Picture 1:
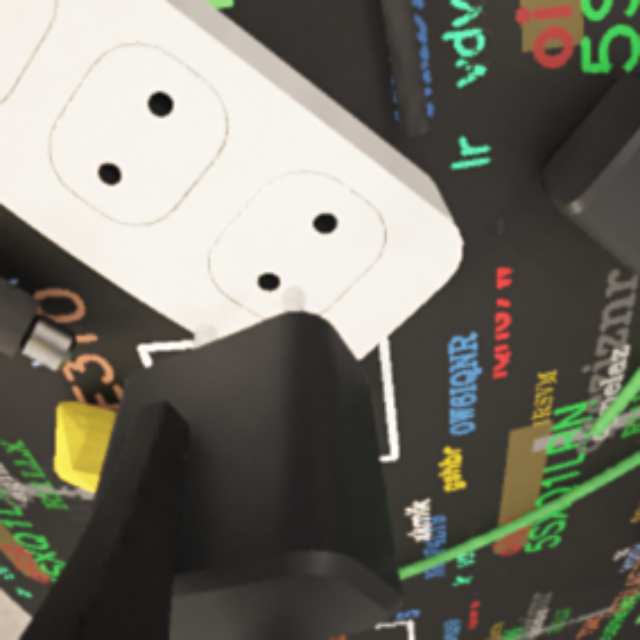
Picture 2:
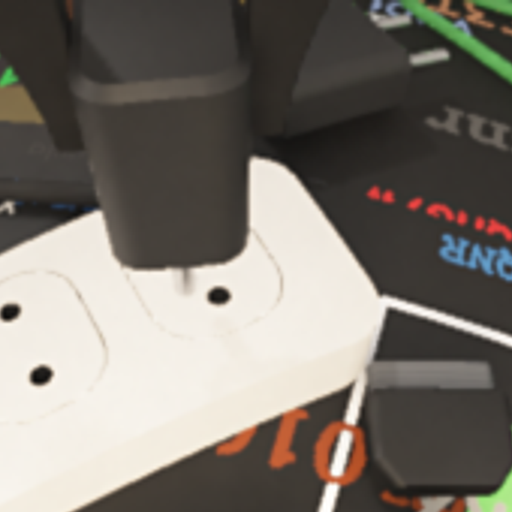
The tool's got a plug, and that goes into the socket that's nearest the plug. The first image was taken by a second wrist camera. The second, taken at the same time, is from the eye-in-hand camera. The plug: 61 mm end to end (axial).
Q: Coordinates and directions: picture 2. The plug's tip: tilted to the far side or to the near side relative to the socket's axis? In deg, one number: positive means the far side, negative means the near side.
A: 0

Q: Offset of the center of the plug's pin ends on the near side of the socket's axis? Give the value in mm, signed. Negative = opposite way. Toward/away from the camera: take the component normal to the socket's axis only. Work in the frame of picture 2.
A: 8.7

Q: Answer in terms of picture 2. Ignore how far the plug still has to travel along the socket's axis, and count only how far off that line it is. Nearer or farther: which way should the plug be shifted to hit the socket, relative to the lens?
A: Farther

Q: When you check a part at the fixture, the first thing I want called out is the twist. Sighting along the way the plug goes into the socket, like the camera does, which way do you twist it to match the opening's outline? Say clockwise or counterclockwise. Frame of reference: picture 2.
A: counterclockwise

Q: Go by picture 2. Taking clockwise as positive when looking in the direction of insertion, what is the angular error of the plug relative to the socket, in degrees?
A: 22°

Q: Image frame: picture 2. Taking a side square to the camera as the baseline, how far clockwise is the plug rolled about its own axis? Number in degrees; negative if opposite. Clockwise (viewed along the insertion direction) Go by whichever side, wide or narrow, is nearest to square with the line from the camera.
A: 2
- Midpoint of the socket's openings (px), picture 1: (296, 253)
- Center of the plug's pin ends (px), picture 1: (249, 313)
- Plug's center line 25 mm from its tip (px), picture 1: (242, 412)
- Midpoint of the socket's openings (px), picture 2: (199, 265)
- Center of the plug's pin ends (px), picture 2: (183, 250)
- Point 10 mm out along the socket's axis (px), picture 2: (197, 238)
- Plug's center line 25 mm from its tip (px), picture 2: (174, 167)
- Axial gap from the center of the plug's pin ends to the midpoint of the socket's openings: 17.8 mm
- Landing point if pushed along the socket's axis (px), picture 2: (188, 298)
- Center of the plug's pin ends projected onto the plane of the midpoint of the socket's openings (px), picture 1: (253, 260)
